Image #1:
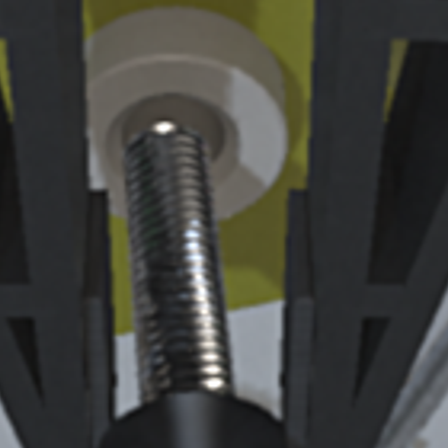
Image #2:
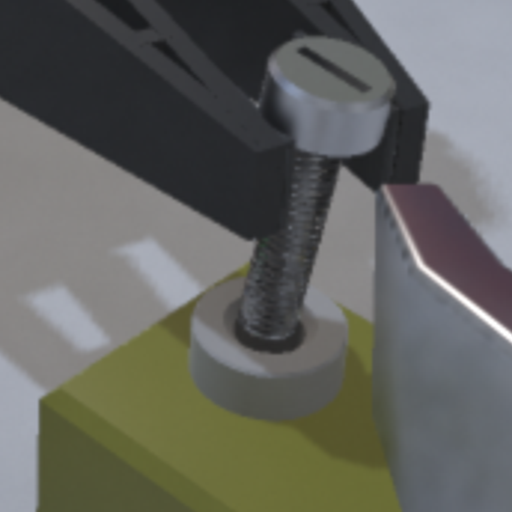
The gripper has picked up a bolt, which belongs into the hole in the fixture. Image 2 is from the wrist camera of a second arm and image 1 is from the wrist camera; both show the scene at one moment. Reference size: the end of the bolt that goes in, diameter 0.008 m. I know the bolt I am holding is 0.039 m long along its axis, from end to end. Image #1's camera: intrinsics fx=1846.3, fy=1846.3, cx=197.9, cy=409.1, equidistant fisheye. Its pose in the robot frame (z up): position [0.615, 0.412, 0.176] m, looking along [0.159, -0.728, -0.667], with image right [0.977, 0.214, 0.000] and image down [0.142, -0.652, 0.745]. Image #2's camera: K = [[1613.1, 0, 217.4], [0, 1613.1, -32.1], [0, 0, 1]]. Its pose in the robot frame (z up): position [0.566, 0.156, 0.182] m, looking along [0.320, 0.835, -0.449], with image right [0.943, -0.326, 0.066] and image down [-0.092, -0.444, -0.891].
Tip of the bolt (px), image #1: [165, 152]
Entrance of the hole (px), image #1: [173, 146]
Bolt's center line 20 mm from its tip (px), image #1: [181, 327]
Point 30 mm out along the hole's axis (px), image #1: [169, 394]
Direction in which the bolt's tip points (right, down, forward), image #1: [-0.07, -0.81, 0.58]
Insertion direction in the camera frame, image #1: [0.00, -0.74, 0.67]
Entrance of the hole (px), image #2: [270, 322]
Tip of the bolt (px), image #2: [267, 320]
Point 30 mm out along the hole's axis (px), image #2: [290, 125]
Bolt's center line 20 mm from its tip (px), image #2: [299, 198]
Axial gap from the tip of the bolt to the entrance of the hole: 0.1 cm
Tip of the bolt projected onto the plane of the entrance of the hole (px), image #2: [266, 324]
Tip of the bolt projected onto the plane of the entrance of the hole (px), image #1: [165, 147]

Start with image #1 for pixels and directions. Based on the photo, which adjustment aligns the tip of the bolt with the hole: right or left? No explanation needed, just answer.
Right

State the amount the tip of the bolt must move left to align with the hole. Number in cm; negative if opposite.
-0.1

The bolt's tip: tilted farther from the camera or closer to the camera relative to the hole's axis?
Closer

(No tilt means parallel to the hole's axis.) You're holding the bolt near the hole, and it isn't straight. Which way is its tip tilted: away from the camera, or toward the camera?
toward

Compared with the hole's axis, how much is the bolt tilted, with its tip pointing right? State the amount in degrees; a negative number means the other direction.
-4

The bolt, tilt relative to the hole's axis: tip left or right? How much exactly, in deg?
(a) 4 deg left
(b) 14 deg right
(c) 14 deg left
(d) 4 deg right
a
